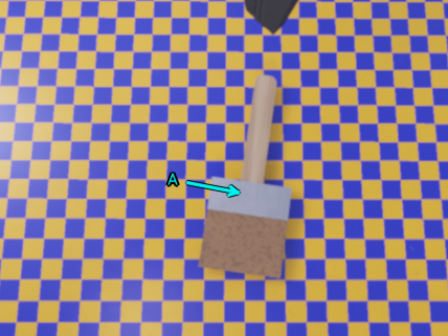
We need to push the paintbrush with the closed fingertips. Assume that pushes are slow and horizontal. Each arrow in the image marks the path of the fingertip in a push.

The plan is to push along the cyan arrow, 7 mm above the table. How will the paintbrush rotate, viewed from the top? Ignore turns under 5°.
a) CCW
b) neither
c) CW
b
